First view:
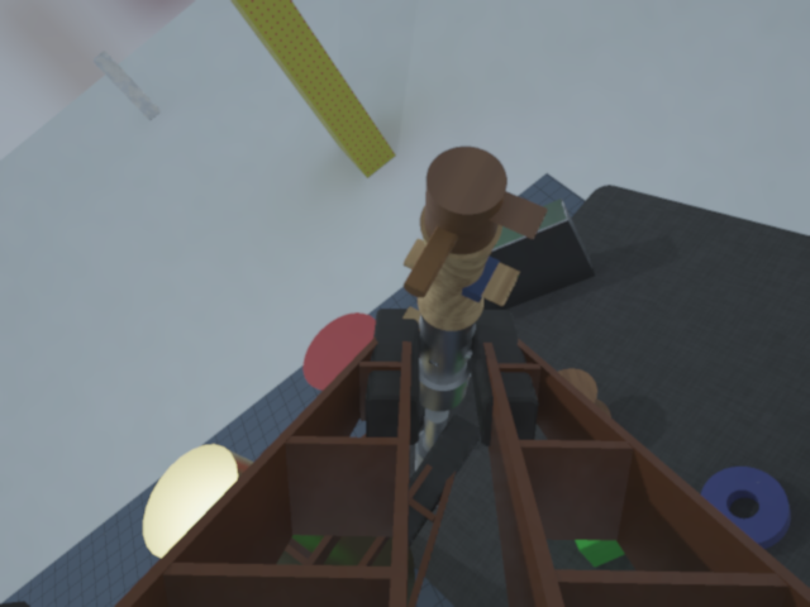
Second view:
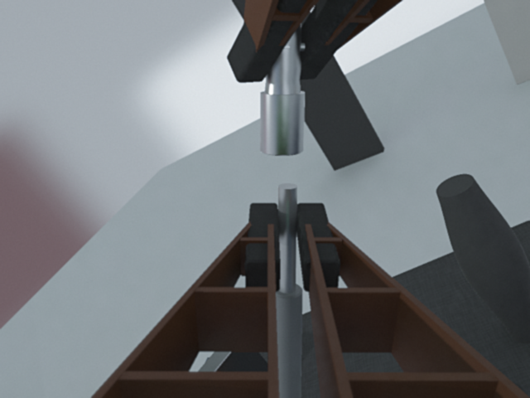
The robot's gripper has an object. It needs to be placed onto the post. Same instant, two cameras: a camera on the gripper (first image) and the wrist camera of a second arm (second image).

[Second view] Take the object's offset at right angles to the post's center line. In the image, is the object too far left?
Yes
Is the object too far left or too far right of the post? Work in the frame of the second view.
left
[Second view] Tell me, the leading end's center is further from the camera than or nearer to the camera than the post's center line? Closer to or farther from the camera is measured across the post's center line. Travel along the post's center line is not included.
Further
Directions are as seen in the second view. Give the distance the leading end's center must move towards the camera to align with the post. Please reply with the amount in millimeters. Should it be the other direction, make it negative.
3
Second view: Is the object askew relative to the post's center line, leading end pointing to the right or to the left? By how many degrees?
1 degree left
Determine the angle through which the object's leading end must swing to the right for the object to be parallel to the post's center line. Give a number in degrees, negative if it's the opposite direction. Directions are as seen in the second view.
1
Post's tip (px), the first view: (436,411)
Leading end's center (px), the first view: (439,385)
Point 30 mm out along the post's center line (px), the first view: (441,373)
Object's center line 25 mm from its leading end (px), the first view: (444,350)
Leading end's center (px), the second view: (281,151)
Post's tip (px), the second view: (287,186)
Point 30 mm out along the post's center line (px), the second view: (288,85)
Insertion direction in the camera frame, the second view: [0.01, 0.94, 0.34]
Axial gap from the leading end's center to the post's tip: 10 mm
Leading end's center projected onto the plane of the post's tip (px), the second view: (281,183)
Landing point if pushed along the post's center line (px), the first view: (437,398)
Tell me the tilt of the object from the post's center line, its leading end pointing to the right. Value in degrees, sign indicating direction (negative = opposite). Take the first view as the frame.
0
